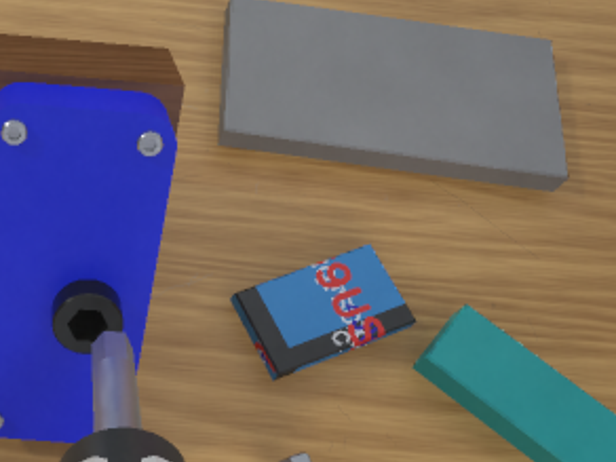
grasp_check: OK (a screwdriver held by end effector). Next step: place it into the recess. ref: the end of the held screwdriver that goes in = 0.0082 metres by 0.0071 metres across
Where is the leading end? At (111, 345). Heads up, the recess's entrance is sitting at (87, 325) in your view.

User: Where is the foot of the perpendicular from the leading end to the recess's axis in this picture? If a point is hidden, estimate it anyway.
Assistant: (90, 356)

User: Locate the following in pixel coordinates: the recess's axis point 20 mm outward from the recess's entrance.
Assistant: (92, 381)

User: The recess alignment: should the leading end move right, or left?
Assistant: left

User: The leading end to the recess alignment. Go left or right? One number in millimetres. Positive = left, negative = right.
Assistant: 4.5

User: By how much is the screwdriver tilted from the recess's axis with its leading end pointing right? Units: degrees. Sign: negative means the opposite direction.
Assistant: 1

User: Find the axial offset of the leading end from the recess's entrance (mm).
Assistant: 11.4 mm

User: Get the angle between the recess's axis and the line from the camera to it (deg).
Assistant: 32 deg

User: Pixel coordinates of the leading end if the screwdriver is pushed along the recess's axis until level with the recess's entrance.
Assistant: (108, 315)

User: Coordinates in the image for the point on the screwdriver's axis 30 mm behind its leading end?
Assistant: (119, 443)

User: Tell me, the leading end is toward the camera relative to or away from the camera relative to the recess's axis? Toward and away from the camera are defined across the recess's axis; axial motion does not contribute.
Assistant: toward

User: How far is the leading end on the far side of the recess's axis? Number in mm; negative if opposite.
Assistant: -2.0
